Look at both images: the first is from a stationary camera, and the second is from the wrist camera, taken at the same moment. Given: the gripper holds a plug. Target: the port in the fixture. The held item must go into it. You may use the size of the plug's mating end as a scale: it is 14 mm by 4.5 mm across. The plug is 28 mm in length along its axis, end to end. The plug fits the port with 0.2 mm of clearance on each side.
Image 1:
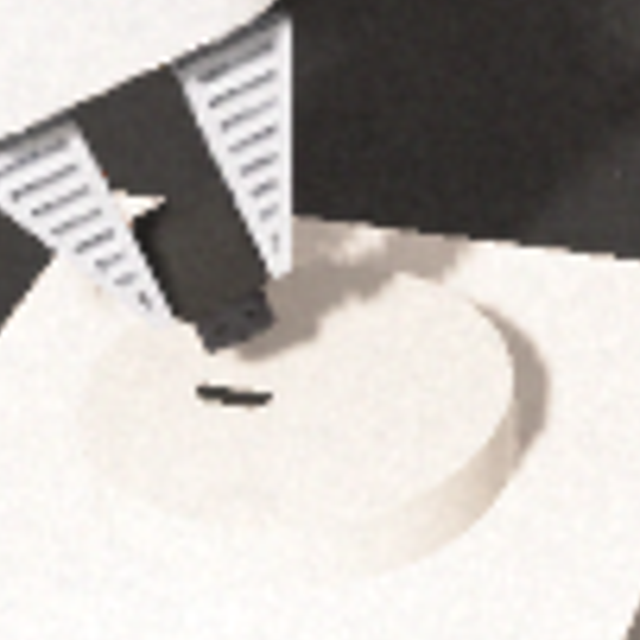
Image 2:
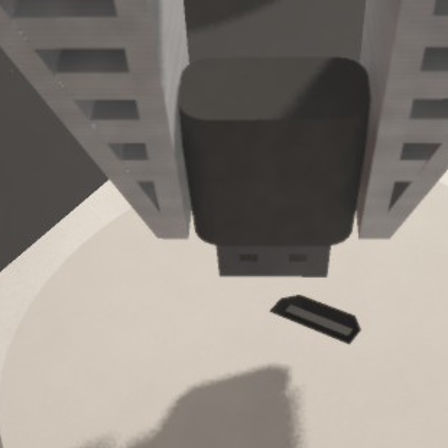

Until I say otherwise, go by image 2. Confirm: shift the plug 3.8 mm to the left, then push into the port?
Not yet. That move goes the wrong way. Tilt the plug's rear end 11° to the left and 13° further from the camera, pivoting on its tip. Roll it 36° clockwise, as seen from its rear end. Shift the plug 3.8 mm to the right. Then slide it straight in.
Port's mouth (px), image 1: (232, 396)
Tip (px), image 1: (242, 336)
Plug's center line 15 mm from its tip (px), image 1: (208, 267)
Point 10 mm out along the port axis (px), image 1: (224, 352)
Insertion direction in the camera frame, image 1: [0.04, 0.72, 0.69]
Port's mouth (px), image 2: (317, 316)
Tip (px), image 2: (273, 264)
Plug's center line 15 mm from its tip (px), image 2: (273, 182)
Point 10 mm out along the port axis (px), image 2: (304, 265)
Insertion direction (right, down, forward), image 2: [0.24, 0.64, 0.73]
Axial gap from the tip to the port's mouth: 11.8 mm
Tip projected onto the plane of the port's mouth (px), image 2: (291, 323)
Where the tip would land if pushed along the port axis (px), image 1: (251, 389)
